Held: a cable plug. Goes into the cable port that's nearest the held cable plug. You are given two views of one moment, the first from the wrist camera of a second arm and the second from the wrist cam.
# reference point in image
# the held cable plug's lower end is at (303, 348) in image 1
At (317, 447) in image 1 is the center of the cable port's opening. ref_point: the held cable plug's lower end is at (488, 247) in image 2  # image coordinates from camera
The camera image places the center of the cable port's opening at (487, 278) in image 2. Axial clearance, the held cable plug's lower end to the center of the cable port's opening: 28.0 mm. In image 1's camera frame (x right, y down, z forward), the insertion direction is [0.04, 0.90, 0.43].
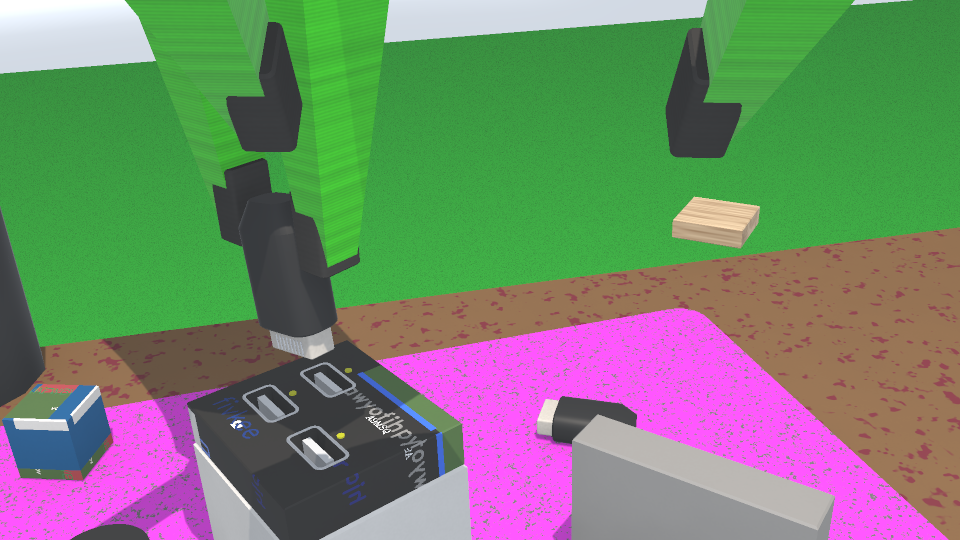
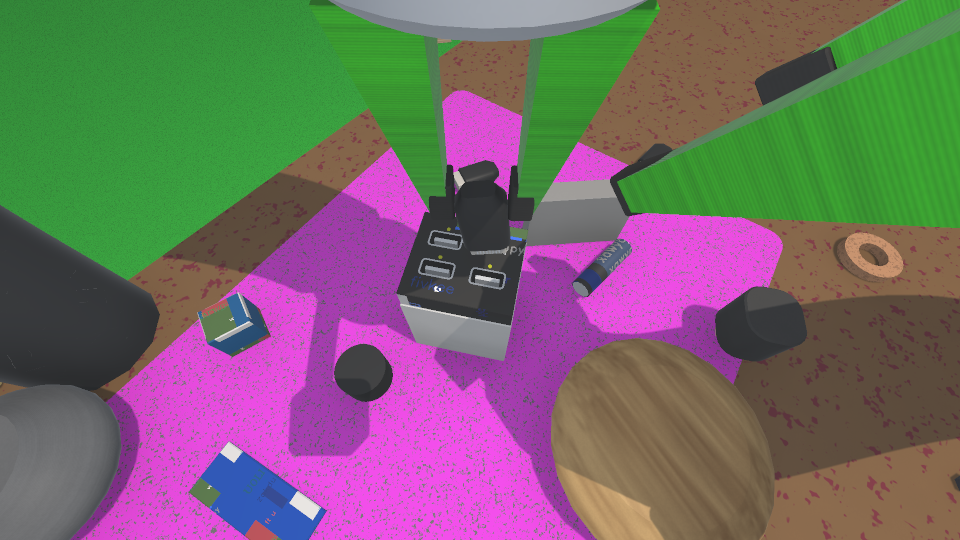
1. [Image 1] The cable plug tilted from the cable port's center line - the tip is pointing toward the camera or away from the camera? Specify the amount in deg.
7° toward
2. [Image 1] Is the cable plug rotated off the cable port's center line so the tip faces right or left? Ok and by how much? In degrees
3° right
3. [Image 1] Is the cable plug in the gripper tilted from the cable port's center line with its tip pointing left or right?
Right
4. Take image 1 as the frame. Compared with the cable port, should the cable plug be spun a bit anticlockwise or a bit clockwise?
clockwise
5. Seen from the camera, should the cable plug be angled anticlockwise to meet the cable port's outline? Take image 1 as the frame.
No
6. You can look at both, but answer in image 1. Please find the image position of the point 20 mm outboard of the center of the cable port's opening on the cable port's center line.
(307, 377)
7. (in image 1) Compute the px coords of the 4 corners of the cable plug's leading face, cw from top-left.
(271, 347), (295, 336), (336, 348), (312, 360)
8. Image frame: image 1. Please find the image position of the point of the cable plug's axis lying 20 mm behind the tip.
(287, 266)
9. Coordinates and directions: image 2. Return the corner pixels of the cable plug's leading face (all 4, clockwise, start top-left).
(471, 241), (506, 239), (506, 253), (471, 255)
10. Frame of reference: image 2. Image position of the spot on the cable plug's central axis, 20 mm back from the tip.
(483, 218)
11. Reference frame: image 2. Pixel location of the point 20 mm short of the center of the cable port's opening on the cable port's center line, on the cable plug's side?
(488, 257)
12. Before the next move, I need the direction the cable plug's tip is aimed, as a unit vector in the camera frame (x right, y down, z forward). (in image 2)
[0.12, 0.51, 0.85]
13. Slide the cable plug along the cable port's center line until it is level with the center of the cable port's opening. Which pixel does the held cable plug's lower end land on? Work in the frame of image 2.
(487, 278)
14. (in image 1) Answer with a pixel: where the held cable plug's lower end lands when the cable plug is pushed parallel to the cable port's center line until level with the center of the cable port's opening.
(317, 447)
